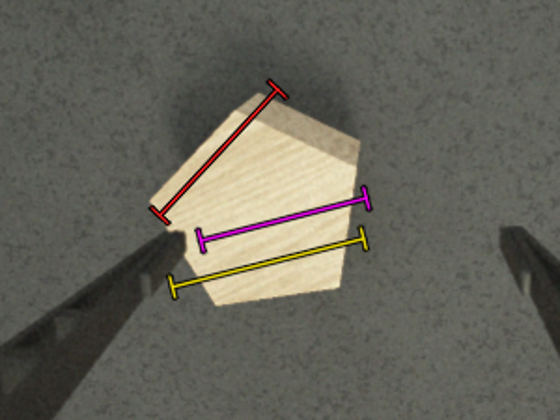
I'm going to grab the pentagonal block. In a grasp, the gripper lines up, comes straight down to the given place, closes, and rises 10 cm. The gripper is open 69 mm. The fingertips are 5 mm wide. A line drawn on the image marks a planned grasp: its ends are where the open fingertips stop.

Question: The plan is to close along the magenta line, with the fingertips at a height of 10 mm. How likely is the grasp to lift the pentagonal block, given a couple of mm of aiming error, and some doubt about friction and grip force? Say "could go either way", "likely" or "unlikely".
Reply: likely
